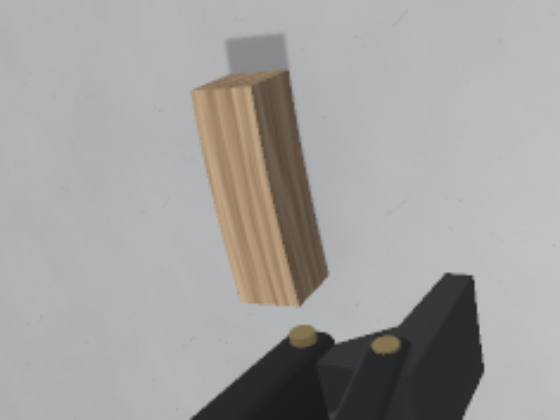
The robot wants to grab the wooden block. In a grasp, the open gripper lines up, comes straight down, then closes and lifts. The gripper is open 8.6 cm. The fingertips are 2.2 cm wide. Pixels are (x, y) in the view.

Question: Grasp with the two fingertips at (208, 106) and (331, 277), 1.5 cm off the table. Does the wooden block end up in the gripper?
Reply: No.
